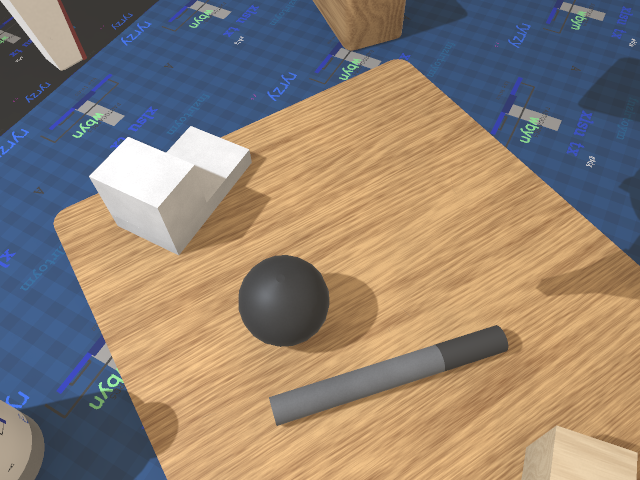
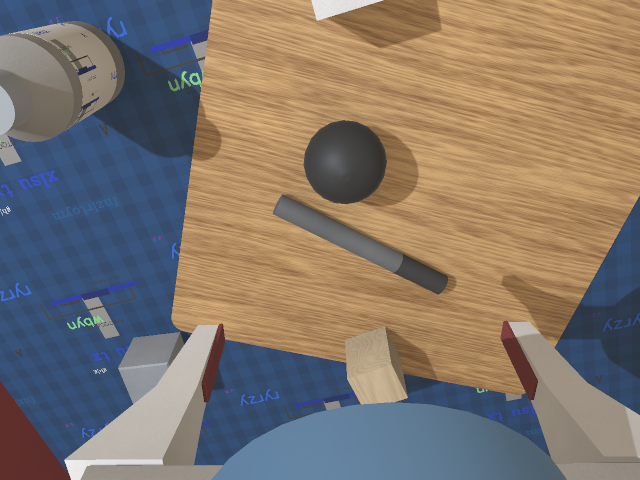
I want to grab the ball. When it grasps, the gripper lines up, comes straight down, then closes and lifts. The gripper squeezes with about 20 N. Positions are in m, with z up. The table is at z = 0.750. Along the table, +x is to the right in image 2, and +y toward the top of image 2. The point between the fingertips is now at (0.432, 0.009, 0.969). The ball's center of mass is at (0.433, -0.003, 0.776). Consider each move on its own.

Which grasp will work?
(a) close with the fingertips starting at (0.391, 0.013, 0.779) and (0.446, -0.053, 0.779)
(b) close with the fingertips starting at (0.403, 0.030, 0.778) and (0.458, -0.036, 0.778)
(b)
